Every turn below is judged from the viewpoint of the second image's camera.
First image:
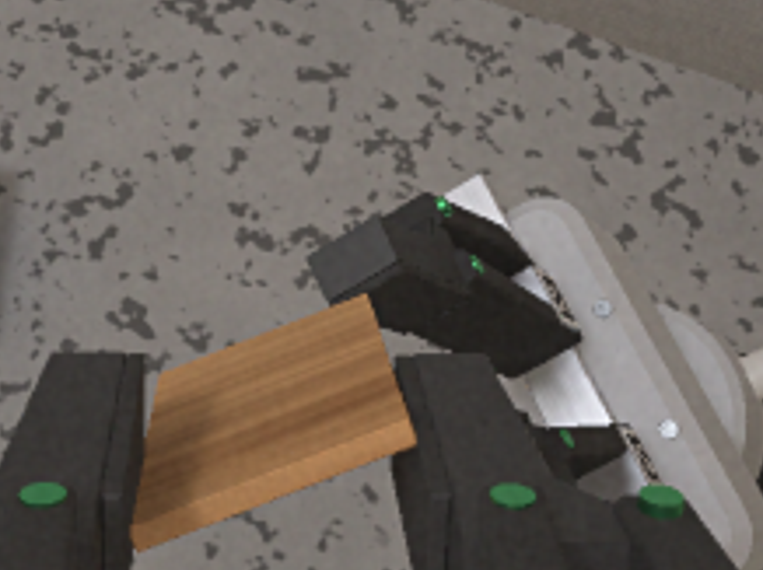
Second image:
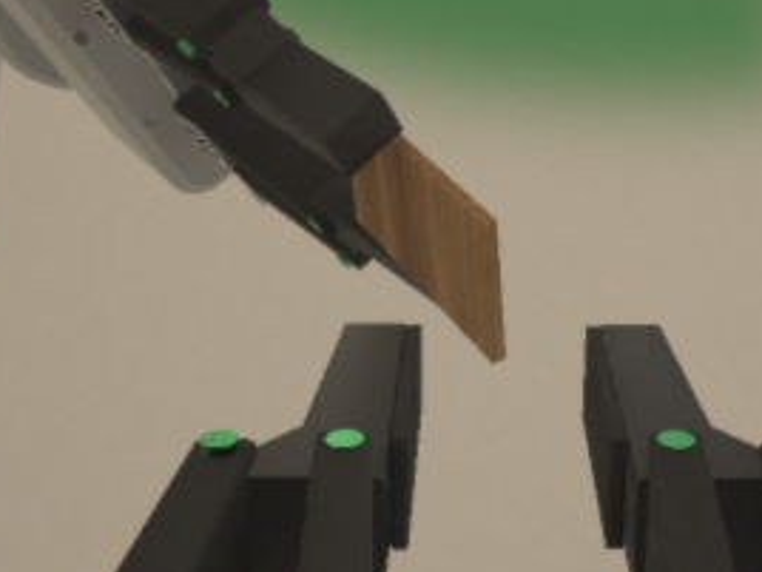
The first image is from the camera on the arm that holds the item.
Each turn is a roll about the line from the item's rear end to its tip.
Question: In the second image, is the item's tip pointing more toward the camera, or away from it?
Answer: Toward
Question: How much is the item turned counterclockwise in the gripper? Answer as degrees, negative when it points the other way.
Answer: -22
